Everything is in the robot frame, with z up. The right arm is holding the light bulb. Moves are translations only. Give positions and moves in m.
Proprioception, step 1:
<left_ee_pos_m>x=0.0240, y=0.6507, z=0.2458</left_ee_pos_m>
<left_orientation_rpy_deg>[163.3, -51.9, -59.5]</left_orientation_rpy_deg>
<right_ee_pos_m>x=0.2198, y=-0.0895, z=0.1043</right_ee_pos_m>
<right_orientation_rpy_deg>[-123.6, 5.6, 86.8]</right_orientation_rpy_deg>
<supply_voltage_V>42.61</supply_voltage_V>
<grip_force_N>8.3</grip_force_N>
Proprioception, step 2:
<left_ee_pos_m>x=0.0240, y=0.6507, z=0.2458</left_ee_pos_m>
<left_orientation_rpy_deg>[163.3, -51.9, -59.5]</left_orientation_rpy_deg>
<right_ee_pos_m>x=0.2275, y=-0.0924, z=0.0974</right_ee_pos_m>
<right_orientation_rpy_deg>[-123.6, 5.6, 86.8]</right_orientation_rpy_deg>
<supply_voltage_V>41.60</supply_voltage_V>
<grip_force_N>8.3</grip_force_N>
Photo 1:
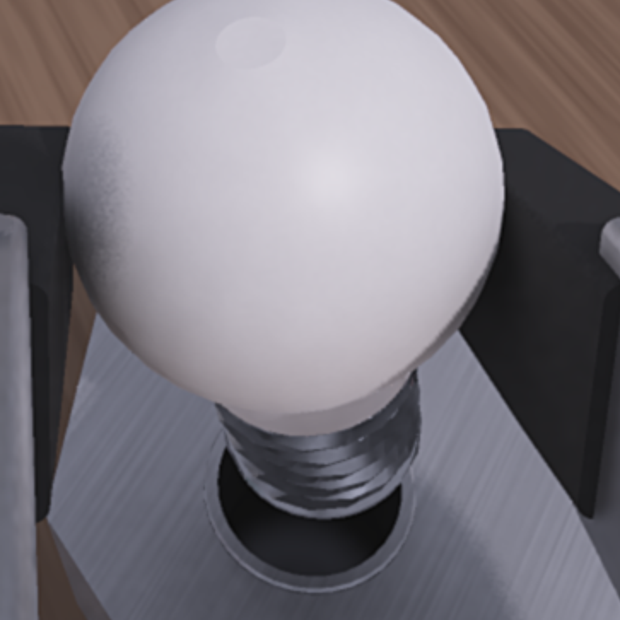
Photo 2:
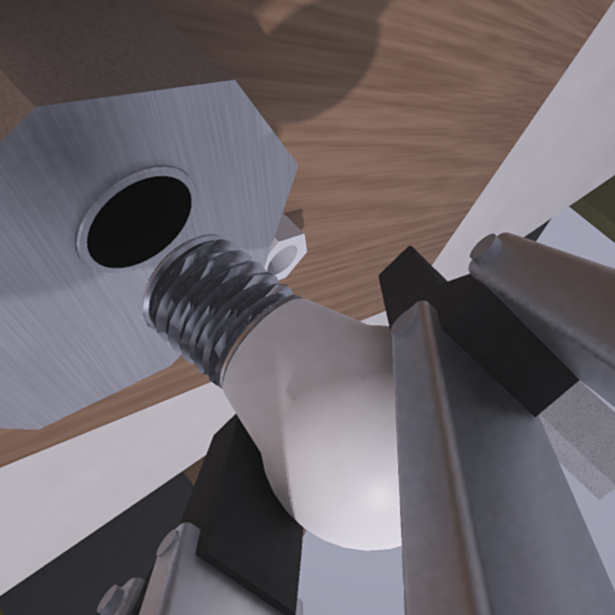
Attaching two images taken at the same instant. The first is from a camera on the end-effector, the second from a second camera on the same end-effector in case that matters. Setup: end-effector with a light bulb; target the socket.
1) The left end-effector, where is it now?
x=0.0240, y=0.6507, z=0.2458
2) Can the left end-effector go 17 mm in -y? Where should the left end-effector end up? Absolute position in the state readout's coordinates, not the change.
x=0.0240, y=0.6337, z=0.2458
